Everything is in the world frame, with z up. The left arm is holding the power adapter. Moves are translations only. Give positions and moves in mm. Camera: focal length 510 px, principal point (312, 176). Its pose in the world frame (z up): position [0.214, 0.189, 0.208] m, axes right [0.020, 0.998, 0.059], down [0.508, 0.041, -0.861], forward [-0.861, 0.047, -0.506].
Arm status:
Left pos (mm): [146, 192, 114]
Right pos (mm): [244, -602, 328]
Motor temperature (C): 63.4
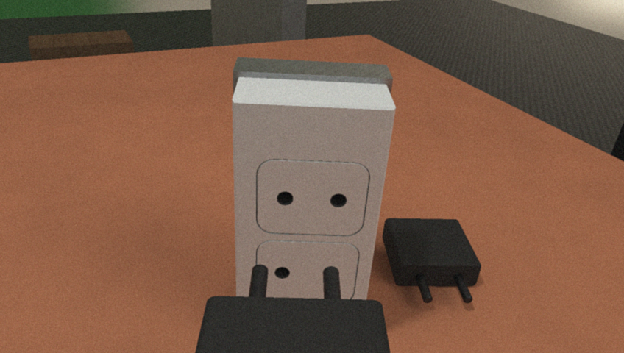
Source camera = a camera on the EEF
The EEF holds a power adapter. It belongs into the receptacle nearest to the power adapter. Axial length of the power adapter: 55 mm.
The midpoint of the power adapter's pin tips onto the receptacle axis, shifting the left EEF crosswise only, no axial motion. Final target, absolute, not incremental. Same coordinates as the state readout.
[146, 198, 107]
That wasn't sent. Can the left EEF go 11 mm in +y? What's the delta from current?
[0, 11, 0]
